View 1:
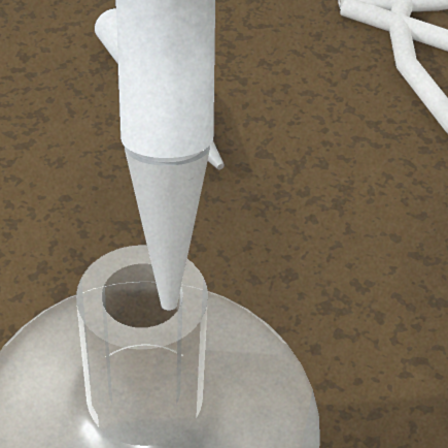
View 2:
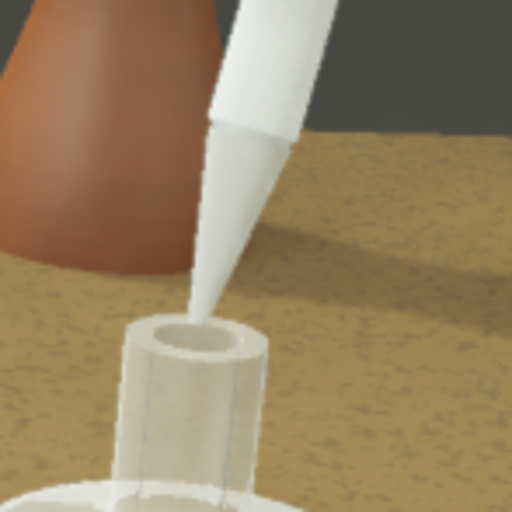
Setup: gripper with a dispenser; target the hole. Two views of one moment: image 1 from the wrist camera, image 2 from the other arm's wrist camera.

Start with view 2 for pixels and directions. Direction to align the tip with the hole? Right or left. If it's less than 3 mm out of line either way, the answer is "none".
none
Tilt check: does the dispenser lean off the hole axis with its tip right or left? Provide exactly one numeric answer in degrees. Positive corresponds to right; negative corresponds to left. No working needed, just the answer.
-10
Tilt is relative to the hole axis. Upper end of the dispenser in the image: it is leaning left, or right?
right
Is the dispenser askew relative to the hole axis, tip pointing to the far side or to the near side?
Near side
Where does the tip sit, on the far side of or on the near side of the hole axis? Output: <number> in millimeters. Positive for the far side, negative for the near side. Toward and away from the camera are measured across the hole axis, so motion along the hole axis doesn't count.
-4.9
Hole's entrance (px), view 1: (142, 294)
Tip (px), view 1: (169, 305)
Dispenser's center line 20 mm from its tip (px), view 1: (167, 142)
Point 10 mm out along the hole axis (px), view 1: (140, 237)
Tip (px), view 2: (196, 324)
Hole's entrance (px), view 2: (197, 337)
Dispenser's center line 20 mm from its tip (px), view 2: (251, 135)
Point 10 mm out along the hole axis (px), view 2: (206, 246)
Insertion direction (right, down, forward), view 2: [-0.09, 0.91, 0.39]
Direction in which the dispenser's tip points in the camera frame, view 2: [-0.27, 0.95, 0.17]
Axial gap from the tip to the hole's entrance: 3.0 mm
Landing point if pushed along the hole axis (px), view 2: (193, 352)
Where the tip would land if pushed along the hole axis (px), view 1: (169, 322)
